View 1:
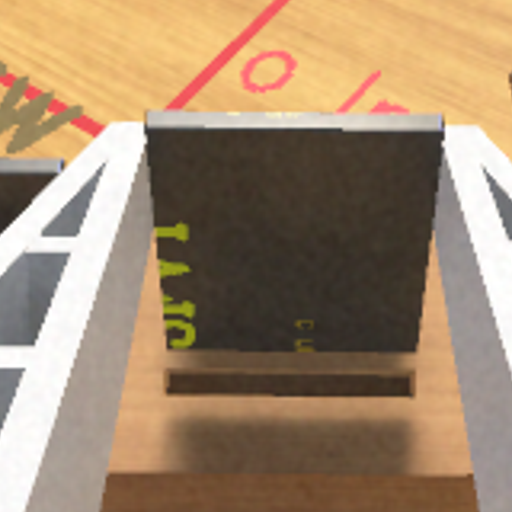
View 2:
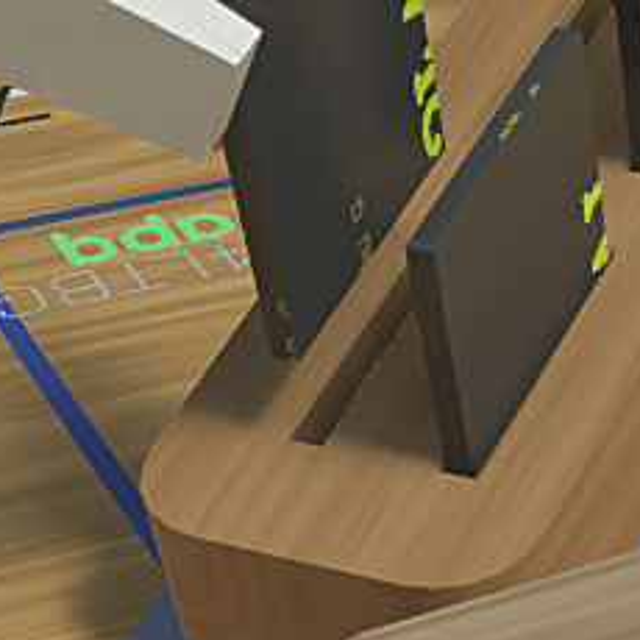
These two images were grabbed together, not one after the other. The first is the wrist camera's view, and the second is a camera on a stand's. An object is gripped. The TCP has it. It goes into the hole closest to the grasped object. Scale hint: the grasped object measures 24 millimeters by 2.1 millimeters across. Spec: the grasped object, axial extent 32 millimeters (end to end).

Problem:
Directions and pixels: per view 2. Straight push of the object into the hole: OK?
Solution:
Yes. It's lined up and straight, so guide it straight in.
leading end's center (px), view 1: [292, 343]
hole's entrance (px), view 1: [289, 382]
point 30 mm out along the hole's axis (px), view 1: [291, 192]
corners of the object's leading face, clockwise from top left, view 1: [168, 333], [416, 336], [417, 354], [167, 351]
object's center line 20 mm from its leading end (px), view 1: [293, 214]
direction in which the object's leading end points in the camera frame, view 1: [-0.01, 0.62, 0.79]
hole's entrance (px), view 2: [379, 327]
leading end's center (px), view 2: [362, 252]
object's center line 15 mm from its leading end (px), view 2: [327, 74]
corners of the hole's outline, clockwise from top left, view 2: [433, 219], [465, 224], [320, 442], [288, 435]
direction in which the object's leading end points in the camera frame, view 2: [0.16, 0.65, 0.75]
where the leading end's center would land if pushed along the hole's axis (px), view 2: [377, 329]
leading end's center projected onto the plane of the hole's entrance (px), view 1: [291, 383]
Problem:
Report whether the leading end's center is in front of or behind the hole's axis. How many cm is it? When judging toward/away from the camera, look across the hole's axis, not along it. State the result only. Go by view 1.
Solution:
0.0 cm
